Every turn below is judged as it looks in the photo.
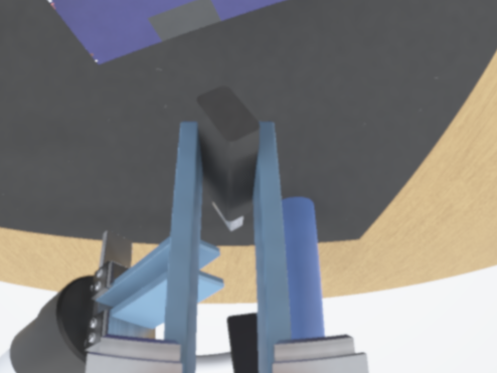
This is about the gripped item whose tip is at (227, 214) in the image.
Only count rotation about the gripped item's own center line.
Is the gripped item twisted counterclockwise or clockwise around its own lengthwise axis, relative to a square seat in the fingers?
Counterclockwise

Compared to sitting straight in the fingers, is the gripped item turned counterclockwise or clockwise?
Counterclockwise
